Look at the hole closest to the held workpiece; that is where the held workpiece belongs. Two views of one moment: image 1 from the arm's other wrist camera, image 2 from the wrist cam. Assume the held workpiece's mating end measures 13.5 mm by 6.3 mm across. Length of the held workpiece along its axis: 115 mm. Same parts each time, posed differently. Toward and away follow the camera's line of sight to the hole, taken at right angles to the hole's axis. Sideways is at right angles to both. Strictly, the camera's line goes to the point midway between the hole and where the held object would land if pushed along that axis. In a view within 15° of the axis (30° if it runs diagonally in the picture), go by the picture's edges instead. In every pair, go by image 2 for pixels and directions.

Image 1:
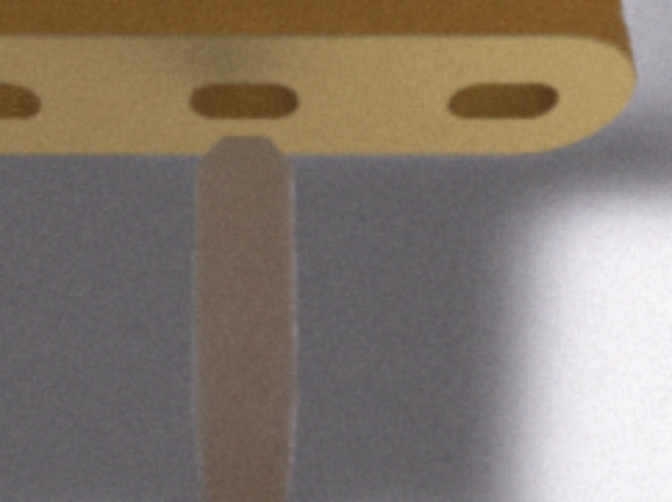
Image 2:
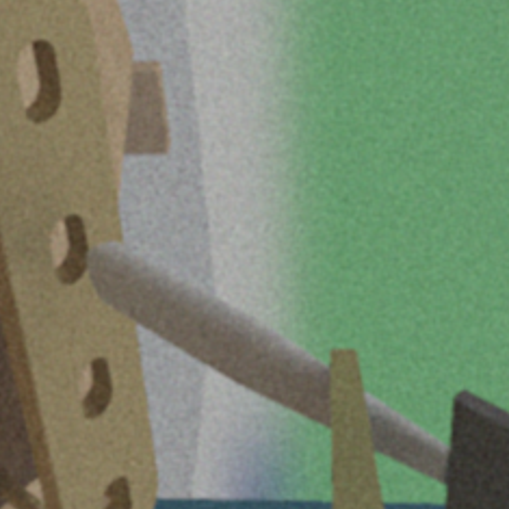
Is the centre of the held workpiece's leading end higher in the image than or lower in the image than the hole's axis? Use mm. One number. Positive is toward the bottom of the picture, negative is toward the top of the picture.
0.0
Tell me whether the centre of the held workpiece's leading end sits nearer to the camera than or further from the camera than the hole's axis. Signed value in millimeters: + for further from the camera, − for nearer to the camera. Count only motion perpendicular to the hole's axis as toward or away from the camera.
0.0
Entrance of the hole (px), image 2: (70, 250)
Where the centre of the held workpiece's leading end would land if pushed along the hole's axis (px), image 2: (70, 250)

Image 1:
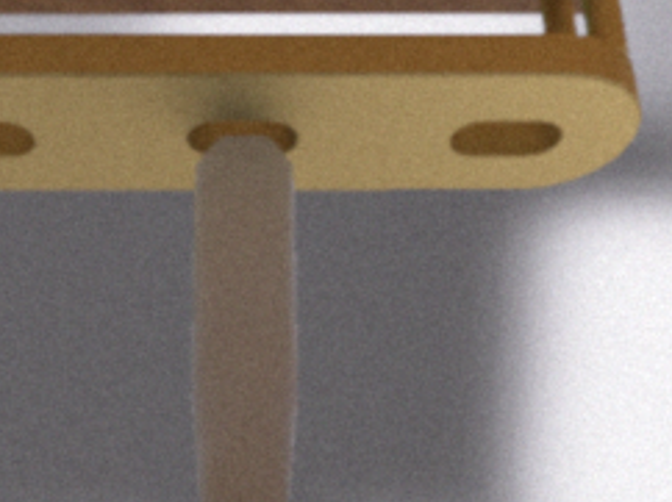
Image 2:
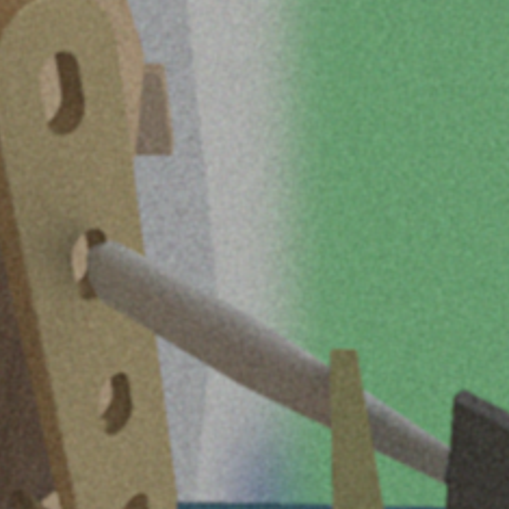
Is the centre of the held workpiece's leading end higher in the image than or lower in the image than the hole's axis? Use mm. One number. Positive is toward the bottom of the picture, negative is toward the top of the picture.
-0.3
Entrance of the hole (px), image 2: (92, 264)
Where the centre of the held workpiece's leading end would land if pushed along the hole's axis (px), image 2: (93, 263)

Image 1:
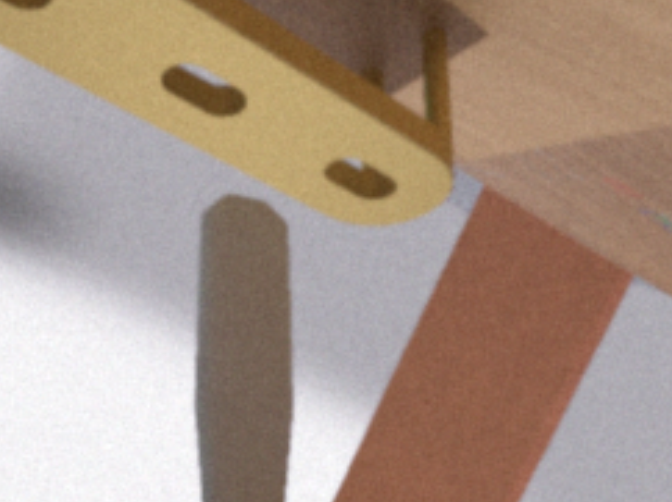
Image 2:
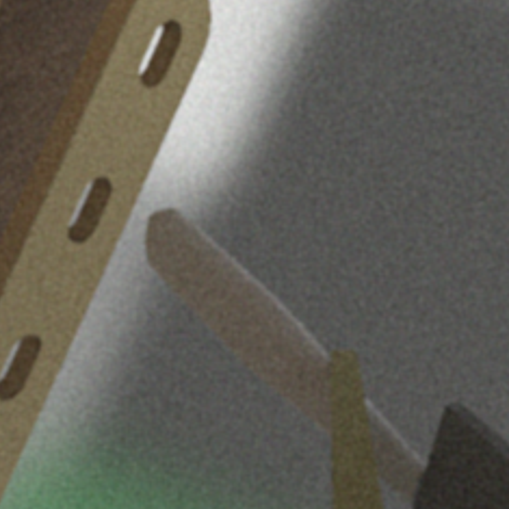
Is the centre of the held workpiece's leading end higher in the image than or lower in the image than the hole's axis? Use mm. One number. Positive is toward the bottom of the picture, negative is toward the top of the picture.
-3.4
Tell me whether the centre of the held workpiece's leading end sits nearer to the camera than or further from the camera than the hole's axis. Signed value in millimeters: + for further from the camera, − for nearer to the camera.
-6.4
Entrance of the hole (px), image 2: (90, 210)
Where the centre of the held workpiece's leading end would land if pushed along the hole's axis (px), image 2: (81, 186)

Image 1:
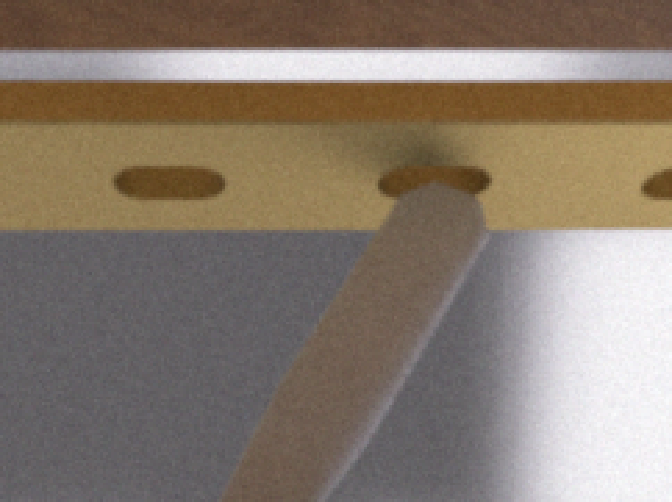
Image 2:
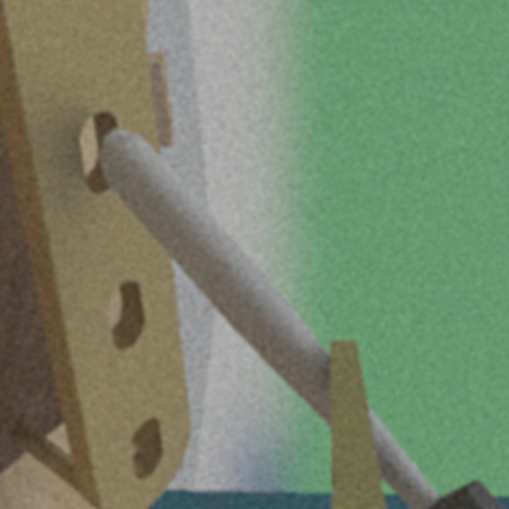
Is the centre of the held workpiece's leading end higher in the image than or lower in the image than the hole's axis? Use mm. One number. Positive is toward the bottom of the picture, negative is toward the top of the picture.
-2.0
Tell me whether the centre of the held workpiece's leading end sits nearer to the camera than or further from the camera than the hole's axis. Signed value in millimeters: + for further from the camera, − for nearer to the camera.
-2.0
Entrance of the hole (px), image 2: (102, 152)
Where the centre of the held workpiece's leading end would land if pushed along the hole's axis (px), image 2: (100, 139)

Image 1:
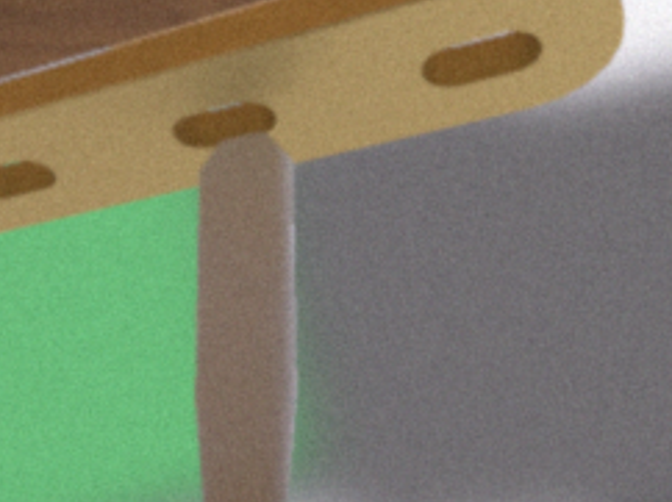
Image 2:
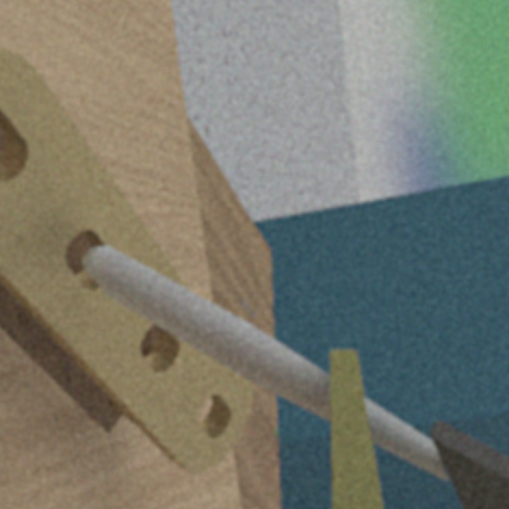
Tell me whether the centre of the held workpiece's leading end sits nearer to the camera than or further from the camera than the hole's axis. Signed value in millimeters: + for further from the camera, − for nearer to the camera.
-3.9
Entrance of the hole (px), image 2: (90, 260)
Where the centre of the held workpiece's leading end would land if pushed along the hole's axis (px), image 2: (78, 254)
